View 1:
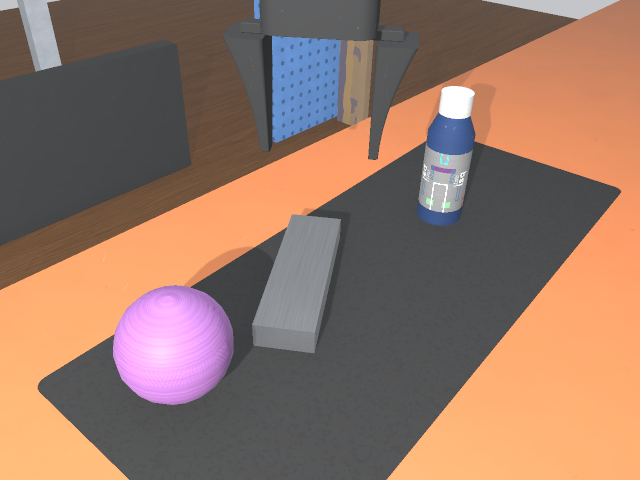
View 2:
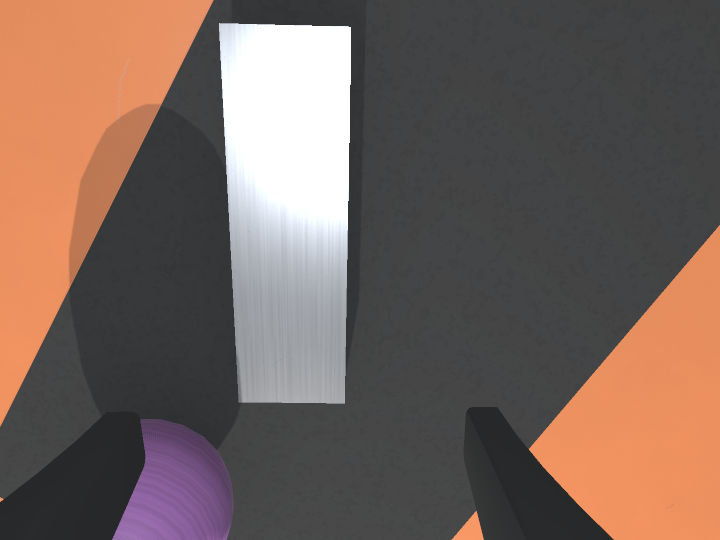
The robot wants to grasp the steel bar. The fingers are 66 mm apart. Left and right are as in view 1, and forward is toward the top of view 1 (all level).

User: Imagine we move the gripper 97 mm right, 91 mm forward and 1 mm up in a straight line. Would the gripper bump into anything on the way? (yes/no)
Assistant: no
